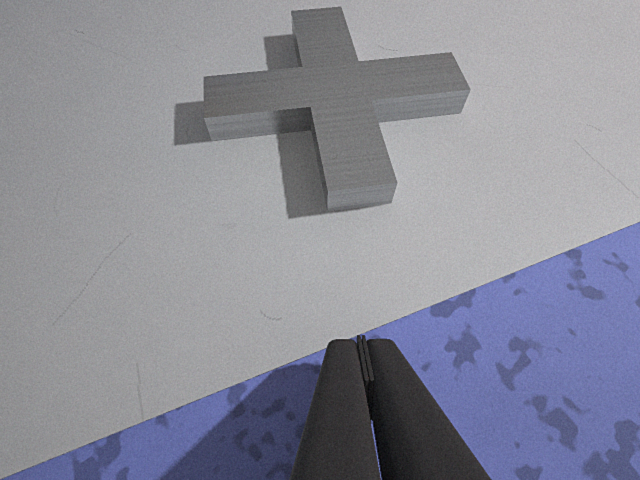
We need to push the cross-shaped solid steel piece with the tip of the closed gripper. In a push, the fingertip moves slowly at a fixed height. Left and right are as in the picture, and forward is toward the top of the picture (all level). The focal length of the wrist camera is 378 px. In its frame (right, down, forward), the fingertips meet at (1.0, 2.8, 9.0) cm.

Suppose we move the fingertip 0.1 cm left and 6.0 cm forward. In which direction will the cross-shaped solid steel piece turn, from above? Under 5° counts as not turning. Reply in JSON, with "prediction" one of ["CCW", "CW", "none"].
{"prediction": "none"}

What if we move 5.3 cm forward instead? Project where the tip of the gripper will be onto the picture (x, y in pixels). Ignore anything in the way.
(351, 179)

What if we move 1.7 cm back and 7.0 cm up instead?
(498, 384)
